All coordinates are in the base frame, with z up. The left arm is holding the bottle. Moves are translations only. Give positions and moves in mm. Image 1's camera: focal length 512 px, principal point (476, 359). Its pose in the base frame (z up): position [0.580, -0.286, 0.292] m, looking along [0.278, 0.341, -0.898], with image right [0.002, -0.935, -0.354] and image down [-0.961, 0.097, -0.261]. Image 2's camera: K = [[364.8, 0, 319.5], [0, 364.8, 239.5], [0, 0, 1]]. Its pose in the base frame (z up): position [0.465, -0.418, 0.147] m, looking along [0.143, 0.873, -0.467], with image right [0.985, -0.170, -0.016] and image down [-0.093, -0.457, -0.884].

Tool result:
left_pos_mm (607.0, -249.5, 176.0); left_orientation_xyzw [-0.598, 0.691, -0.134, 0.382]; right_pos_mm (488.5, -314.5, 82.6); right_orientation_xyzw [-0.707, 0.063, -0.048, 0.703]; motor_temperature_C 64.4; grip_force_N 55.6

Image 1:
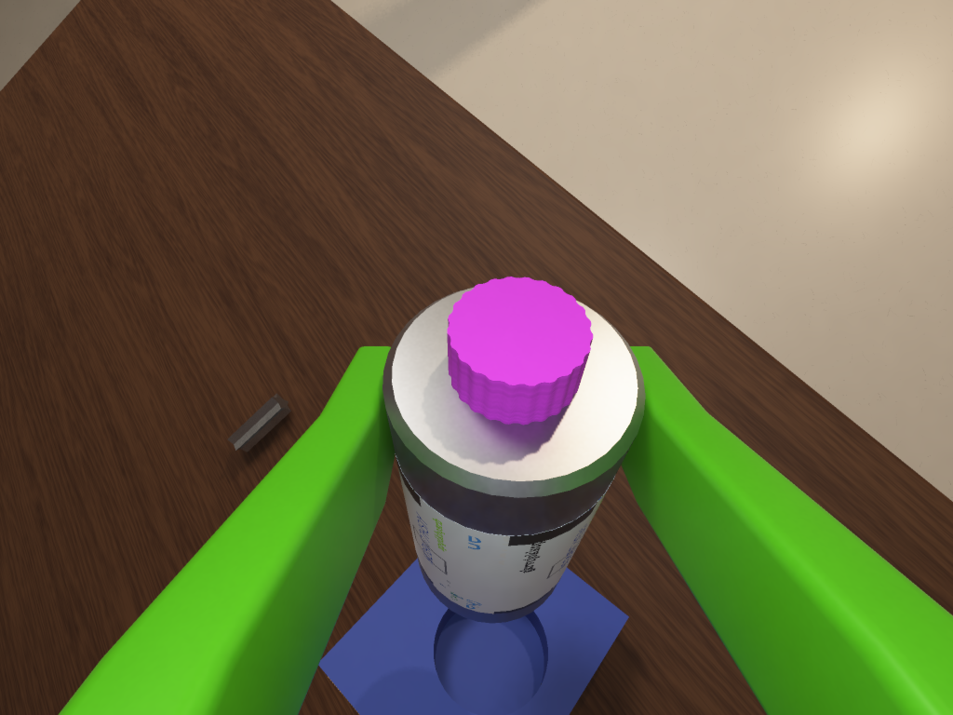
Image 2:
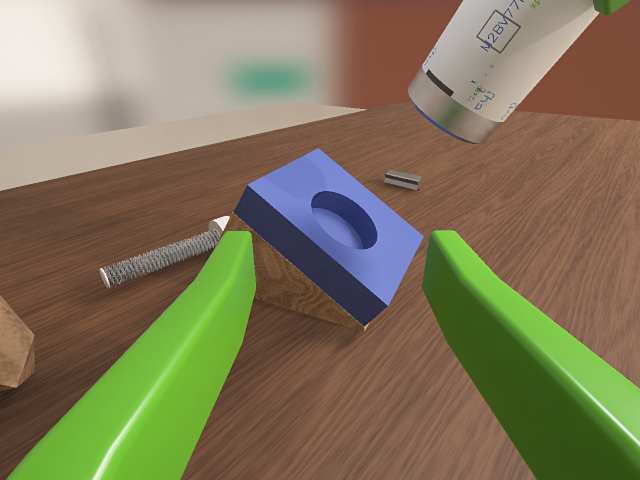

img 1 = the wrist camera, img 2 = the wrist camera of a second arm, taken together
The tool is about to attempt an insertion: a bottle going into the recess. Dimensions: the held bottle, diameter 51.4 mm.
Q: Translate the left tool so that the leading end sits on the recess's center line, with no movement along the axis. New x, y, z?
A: (596.4, -253.6, 180.1)

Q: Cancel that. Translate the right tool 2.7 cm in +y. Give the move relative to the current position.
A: (0.0, 27.0, 0.0)
